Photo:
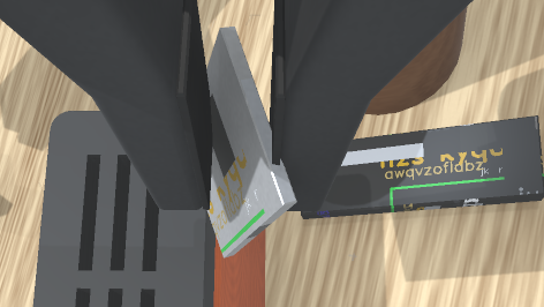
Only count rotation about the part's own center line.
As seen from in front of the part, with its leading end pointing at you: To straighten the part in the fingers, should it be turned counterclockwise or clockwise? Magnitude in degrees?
21° counterclockwise

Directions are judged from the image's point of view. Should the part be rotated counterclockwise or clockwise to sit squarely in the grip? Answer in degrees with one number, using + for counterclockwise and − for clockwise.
-21

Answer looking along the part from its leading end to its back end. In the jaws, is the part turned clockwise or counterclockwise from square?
Clockwise
